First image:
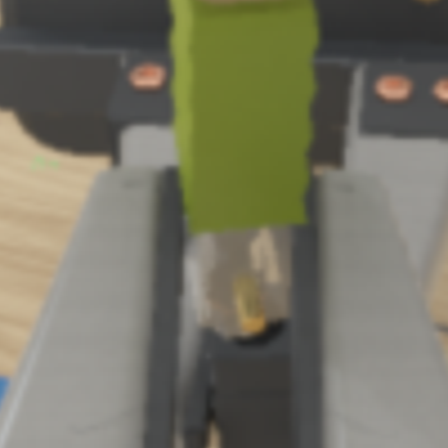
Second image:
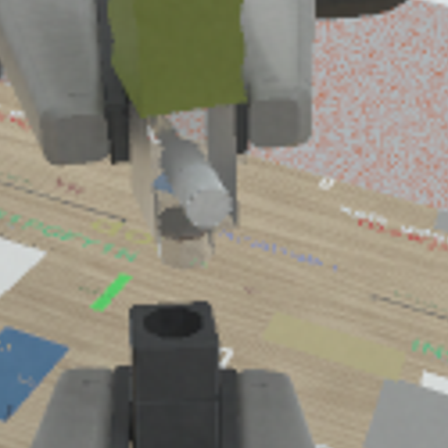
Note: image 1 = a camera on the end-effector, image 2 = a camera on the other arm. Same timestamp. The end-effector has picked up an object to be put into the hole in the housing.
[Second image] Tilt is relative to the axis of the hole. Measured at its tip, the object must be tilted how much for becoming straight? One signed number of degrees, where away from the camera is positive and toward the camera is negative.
-5°
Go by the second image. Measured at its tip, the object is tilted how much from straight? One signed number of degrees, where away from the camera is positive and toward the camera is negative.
+5°
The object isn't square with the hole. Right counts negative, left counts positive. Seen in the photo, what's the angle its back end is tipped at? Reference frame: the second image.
2°
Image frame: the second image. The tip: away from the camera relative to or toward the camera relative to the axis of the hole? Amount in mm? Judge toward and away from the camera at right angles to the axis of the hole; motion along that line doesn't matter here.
Away, 3.5 mm
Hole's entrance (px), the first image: (253, 320)
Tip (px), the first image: (234, 314)
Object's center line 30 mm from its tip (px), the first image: (239, 98)
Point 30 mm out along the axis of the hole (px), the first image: (243, 135)
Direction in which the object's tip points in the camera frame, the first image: [-0.03, 0.77, 0.64]
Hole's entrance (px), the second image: (173, 322)
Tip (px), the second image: (185, 255)
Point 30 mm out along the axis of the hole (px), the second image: (171, 55)
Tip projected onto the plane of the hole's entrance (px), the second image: (186, 306)
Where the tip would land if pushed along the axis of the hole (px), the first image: (236, 348)
